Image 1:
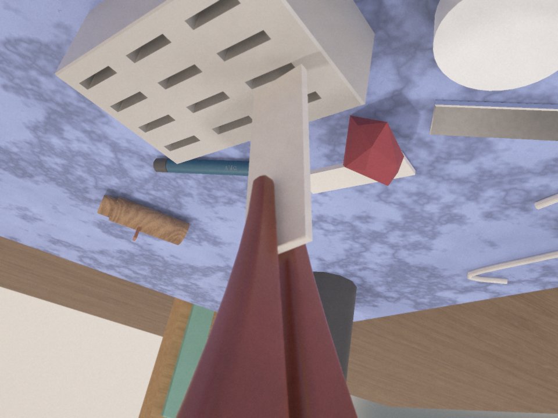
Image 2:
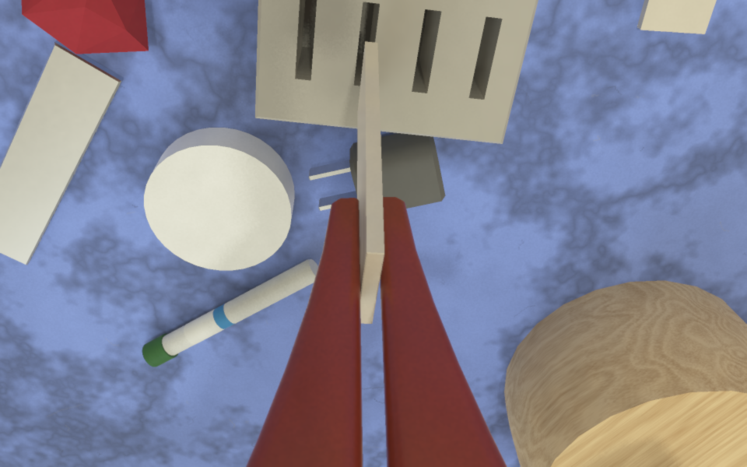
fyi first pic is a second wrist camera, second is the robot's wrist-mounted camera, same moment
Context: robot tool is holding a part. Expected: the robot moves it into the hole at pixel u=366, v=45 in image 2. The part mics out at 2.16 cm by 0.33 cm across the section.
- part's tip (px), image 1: (279, 81)
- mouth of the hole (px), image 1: (270, 76)
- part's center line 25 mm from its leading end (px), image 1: (278, 129)
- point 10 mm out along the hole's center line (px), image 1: (265, 96)
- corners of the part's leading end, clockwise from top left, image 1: (254, 92), (301, 63), (306, 69), (259, 98)
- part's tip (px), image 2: (367, 77)
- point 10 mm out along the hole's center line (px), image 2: (366, 57)
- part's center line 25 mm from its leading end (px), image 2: (367, 136)
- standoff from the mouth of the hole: 6.1 mm
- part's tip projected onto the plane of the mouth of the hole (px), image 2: (367, 70)
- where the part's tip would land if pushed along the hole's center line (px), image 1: (282, 69)
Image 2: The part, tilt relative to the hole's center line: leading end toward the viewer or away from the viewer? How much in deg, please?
toward, 13 degrees
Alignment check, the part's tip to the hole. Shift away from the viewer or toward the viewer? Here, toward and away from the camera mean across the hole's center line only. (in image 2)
toward
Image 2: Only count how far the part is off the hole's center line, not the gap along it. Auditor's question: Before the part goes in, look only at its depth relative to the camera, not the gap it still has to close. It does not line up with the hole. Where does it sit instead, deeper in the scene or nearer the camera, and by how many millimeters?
Deeper in the scene, 6.7 mm
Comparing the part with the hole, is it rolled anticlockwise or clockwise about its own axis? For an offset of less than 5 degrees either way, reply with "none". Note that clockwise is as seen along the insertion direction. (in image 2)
none
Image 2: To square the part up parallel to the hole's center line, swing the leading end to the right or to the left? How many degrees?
left, 1 degree
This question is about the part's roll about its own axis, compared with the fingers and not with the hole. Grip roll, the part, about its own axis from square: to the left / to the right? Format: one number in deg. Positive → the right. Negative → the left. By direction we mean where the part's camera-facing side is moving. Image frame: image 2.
7
